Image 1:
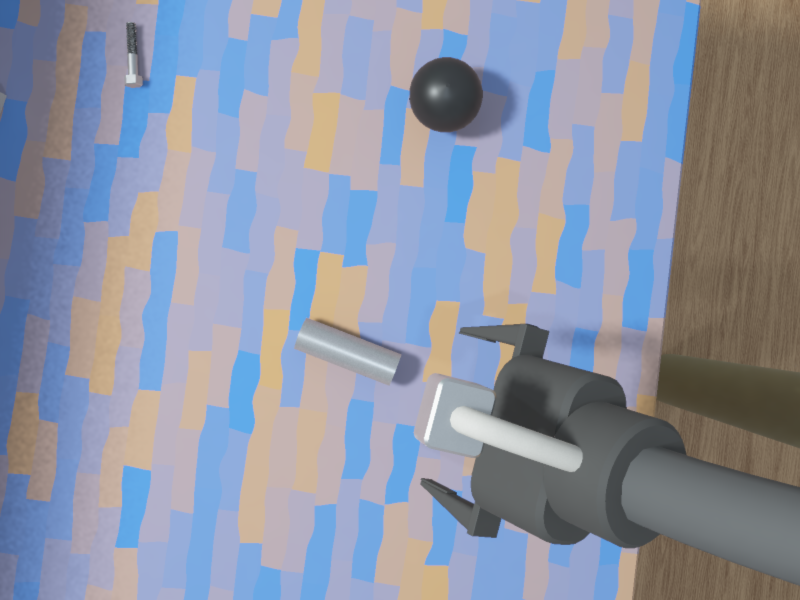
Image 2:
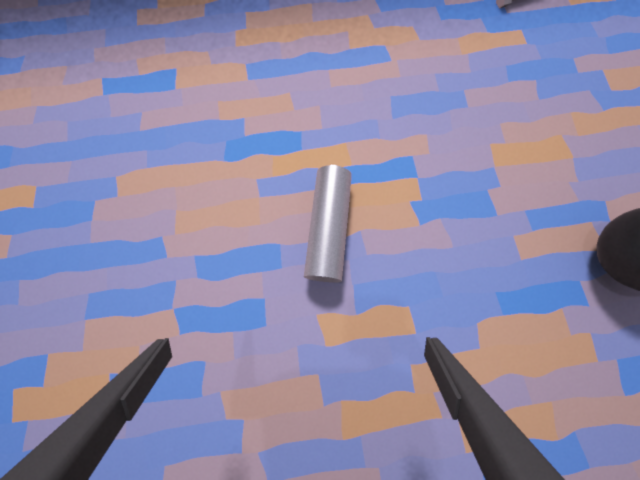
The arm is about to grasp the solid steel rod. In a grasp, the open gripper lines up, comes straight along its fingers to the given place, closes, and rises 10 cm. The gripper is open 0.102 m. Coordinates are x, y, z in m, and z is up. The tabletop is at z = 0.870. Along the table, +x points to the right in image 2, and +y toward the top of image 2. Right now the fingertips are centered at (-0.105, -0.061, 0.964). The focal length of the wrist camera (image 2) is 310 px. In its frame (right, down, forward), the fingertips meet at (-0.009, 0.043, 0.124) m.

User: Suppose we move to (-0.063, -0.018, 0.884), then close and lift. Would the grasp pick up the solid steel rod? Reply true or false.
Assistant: true

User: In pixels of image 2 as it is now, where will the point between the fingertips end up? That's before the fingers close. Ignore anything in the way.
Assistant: (368, 272)

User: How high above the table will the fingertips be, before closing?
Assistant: 0.014 m

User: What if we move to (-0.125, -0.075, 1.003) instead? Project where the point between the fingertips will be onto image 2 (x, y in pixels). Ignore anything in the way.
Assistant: (210, 411)

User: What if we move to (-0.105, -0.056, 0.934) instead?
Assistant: (302, 331)
